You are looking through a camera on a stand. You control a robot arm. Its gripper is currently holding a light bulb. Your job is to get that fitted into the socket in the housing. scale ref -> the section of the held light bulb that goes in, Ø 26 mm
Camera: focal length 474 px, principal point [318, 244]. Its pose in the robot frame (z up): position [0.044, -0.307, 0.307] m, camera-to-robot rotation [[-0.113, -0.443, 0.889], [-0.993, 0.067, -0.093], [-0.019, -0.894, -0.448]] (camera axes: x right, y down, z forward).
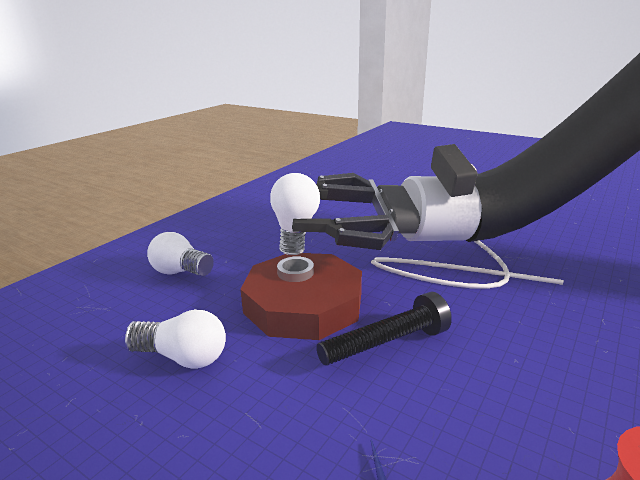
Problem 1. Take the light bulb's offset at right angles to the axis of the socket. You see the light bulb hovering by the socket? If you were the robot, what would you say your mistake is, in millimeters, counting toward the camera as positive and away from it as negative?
-10.0 mm
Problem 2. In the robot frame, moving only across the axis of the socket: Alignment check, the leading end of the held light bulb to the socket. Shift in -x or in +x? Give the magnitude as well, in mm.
10.2 mm -x
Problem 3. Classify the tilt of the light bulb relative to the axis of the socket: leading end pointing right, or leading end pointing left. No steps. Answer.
Left
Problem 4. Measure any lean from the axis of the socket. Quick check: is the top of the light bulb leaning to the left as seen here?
No.
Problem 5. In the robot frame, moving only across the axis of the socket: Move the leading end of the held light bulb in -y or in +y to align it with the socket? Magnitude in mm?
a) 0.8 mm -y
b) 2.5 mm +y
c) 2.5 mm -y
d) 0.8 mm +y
c
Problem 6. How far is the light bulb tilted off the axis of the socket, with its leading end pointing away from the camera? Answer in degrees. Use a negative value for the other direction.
-2
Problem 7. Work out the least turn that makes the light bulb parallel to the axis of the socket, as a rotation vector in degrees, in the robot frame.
[-6, -2, 0]
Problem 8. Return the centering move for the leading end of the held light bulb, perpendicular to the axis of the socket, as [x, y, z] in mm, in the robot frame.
[-10.2, -2.5, 0.0]
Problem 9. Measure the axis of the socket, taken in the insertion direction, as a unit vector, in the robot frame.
[0.00, 0.00, -1.00]
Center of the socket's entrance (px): [295, 265]
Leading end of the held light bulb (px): [291, 250]
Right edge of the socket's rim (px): [308, 264]
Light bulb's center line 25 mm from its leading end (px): [293, 227]
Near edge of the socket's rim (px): [295, 271]
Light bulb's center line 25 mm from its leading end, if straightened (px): [290, 227]
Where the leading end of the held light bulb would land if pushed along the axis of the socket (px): [292, 260]
